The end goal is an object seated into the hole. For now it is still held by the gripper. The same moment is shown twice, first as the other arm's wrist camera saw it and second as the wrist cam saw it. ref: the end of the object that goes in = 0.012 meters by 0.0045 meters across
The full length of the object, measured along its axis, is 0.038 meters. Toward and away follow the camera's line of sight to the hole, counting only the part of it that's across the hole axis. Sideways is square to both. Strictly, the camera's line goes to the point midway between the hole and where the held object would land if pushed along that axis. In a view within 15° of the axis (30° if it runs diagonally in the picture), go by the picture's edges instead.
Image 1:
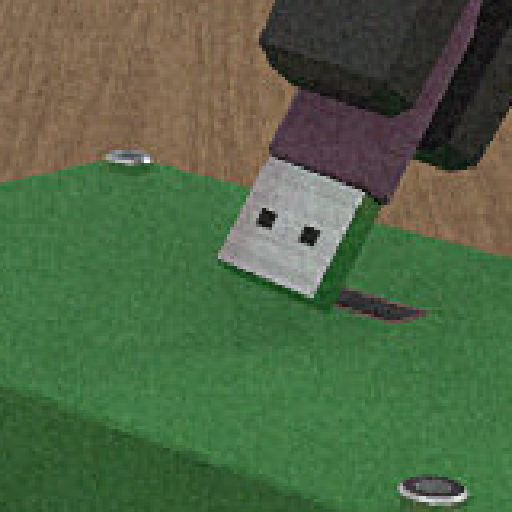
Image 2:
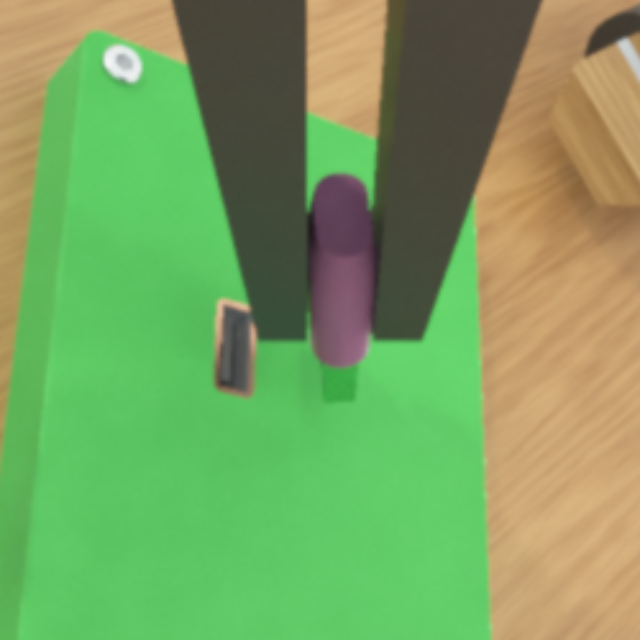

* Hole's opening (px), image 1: (359, 302)
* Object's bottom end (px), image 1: (271, 287)
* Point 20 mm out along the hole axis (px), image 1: (369, 111)
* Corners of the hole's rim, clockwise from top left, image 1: (297, 293), (326, 284), (421, 312), (393, 321)
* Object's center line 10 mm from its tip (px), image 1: (316, 197)
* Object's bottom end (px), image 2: (336, 364)
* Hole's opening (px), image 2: (235, 348)
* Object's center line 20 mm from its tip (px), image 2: (339, 291)
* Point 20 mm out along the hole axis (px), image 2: (316, 296)
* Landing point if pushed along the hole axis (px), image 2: (319, 374)
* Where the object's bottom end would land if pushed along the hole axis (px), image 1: (269, 329)
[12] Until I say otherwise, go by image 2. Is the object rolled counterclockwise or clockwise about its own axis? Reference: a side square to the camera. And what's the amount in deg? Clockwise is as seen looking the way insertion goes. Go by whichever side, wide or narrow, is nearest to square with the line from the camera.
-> Counterclockwise, 7 degrees
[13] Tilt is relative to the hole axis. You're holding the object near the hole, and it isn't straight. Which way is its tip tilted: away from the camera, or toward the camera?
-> away
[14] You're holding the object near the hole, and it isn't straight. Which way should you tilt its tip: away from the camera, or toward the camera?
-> toward
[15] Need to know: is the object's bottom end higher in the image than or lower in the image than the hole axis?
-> Lower
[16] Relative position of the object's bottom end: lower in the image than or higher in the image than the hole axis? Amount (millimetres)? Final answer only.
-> Lower, 9.1 mm
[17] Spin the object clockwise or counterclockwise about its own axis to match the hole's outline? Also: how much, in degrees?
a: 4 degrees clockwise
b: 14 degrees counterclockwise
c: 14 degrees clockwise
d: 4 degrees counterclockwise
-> a
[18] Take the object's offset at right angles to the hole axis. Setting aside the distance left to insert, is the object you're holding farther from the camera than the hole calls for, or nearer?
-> Farther
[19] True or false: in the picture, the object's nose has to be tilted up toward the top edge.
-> True
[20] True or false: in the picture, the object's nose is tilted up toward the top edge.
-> False
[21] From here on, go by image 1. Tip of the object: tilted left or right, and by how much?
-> Left by 23°
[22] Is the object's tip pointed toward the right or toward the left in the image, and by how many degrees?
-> Toward the left, 23°
